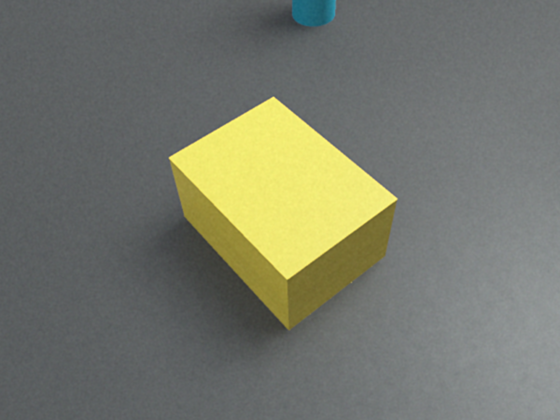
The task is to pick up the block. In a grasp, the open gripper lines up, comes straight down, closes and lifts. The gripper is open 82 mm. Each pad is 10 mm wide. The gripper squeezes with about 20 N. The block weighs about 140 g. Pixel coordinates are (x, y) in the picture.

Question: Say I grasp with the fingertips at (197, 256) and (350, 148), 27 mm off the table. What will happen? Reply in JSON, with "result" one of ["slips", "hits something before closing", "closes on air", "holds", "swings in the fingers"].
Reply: {"result": "holds"}
